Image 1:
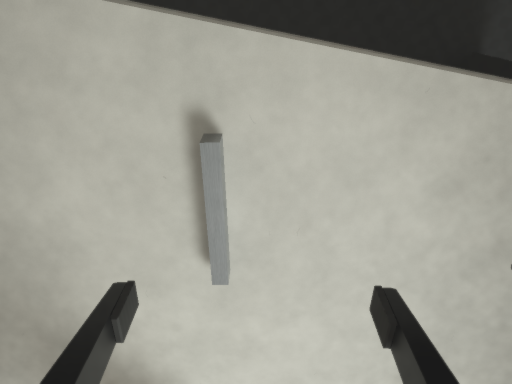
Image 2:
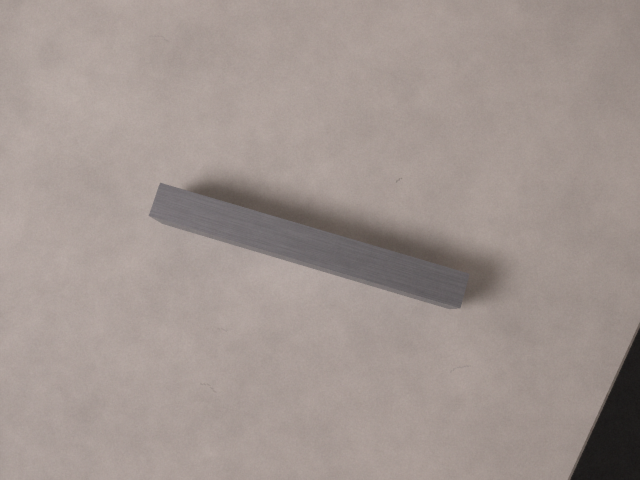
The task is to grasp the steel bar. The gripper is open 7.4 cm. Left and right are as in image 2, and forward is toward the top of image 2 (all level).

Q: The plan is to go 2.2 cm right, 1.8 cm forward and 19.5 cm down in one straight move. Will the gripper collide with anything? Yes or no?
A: No
